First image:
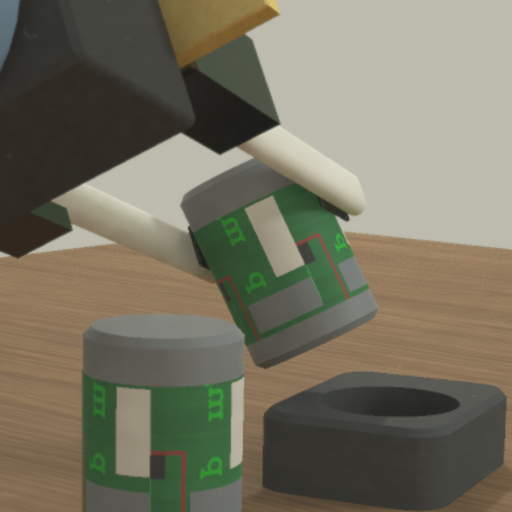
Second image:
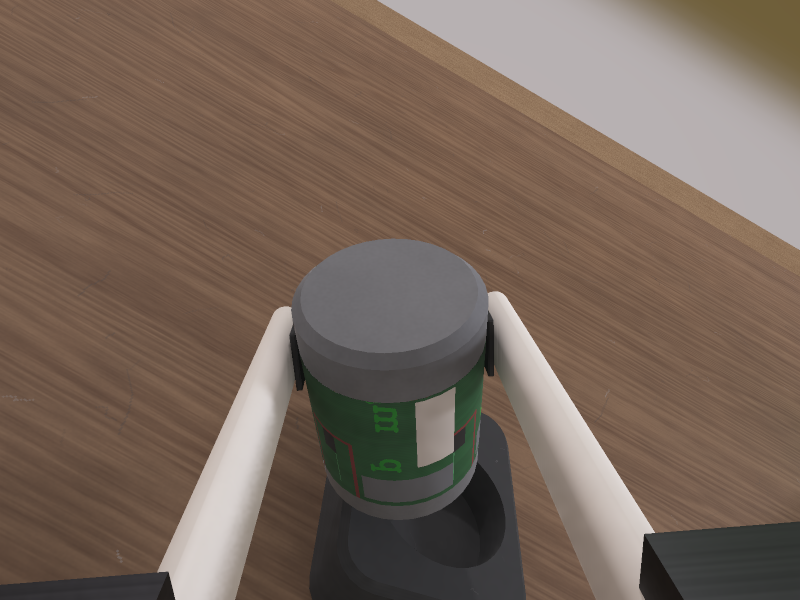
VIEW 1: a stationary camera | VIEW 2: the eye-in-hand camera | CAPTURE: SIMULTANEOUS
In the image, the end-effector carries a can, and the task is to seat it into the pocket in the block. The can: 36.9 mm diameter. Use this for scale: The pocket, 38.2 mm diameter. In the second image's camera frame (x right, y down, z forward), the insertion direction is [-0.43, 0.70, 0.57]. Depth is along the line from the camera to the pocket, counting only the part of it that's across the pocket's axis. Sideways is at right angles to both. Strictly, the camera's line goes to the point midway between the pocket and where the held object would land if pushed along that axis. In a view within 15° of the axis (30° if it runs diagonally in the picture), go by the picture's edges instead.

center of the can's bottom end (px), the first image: (319, 343)
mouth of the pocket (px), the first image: (389, 401)
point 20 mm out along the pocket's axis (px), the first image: (391, 327)
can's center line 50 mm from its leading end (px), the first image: (241, 175)
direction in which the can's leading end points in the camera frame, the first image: [0.42, 0.91, 0.02]
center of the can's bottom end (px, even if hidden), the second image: (400, 453)
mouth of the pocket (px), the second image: (443, 496)
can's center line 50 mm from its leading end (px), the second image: (389, 296)
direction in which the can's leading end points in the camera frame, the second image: [0.04, 0.76, 0.65]
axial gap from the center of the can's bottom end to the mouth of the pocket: 14.5 mm
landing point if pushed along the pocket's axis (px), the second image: (376, 484)
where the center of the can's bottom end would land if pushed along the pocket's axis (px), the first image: (318, 395)
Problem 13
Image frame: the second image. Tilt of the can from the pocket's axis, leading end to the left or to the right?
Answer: right
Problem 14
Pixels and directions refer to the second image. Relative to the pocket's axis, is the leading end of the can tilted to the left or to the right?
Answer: right
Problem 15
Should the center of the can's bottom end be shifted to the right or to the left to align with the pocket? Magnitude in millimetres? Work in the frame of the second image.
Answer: right, 15.1 mm
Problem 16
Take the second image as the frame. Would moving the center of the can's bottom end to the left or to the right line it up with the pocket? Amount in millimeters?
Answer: right, 15.1 mm
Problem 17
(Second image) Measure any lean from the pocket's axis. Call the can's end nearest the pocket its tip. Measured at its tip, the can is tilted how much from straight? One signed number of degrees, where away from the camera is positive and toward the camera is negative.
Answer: +18°
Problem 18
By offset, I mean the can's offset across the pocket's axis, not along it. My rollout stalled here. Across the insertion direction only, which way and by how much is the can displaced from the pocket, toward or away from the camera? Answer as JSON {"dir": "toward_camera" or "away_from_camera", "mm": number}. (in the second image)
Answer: {"dir": "toward_camera", "mm": 12.6}
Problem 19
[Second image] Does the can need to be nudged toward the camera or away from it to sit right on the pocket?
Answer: Away from it
